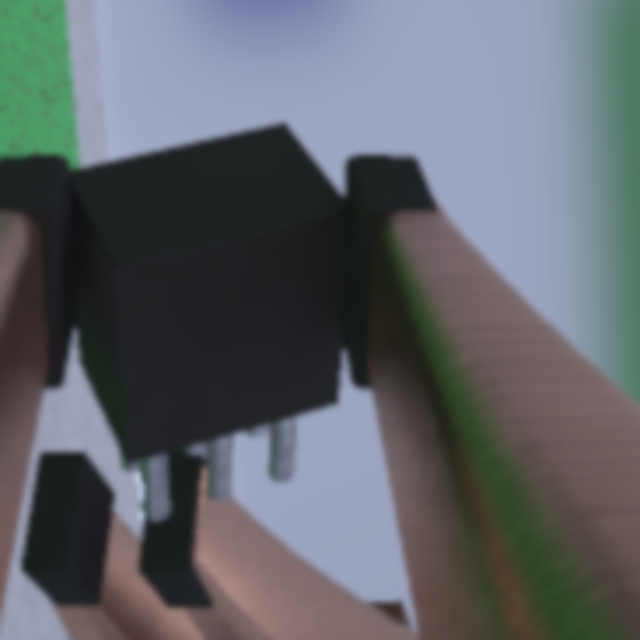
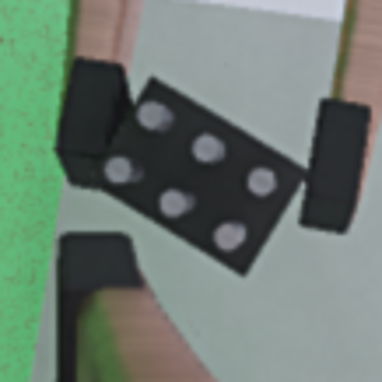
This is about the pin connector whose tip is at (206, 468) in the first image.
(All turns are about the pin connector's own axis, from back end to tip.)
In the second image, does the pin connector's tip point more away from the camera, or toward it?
Toward

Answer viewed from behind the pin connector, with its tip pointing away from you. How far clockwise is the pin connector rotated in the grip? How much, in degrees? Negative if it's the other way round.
-21
